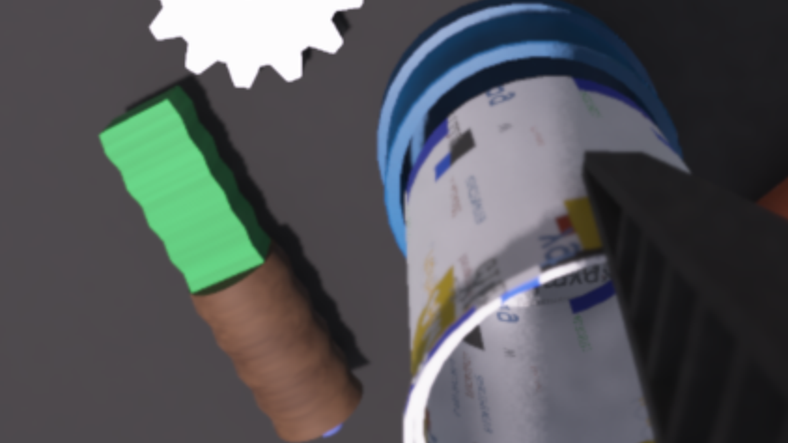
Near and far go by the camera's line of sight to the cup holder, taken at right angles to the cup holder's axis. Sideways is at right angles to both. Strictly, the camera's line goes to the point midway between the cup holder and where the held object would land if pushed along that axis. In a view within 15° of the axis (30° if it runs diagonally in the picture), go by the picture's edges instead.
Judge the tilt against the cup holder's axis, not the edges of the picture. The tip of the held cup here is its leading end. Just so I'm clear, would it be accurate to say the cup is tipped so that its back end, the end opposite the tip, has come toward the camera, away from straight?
No
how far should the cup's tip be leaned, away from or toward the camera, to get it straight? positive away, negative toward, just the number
+9.8°
